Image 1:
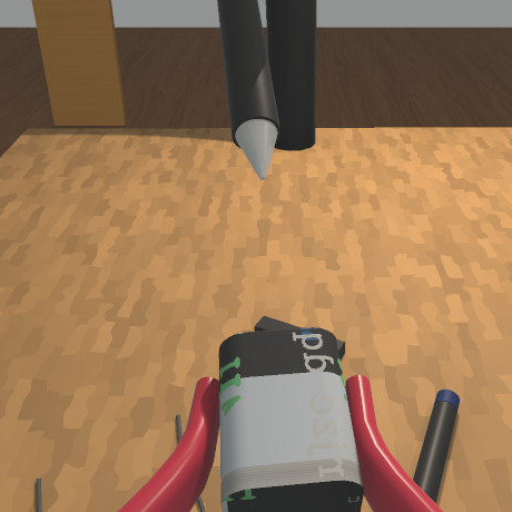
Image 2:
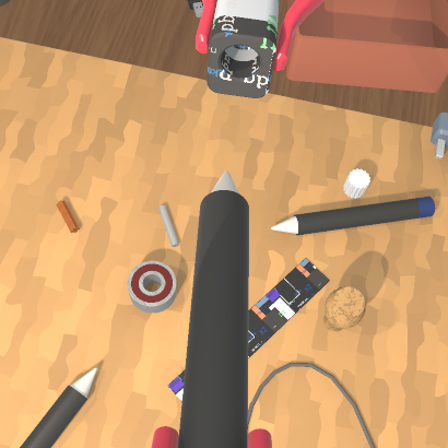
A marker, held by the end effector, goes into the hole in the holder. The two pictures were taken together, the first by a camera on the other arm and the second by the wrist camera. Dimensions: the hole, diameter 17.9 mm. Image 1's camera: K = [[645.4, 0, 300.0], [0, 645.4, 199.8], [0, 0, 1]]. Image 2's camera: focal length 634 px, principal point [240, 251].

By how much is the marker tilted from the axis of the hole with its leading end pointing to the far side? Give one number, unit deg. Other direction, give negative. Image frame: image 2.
+9

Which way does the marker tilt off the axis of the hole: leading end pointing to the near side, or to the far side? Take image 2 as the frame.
Far side

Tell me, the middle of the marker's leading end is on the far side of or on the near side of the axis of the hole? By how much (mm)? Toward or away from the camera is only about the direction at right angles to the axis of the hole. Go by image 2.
4 mm to the near side

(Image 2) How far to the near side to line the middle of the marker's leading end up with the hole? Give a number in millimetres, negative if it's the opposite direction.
-4

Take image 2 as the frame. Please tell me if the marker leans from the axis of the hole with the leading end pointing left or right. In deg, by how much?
2° left

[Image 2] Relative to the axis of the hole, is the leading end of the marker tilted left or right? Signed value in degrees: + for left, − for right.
+2
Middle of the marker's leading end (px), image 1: [262, 178]
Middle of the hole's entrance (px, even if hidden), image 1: [278, 361]
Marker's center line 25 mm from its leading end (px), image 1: [255, 126]
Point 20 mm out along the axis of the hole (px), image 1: [272, 301]
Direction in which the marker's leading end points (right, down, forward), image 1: [0.14, 0.76, -0.63]
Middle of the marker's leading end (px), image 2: [226, 172]
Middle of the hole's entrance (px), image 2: [240, 63]
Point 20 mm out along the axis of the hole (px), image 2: [236, 93]
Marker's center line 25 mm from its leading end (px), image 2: [224, 216]
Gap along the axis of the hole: 70 mm
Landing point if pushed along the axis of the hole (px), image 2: [240, 56]
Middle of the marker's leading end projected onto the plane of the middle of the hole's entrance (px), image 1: [280, 352]
